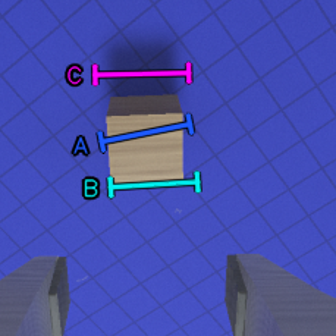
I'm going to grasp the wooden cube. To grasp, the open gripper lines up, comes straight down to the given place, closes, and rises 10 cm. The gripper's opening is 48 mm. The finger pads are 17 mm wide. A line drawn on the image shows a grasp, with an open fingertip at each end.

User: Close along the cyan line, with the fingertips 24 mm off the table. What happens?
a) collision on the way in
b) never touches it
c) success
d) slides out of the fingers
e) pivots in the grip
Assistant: c
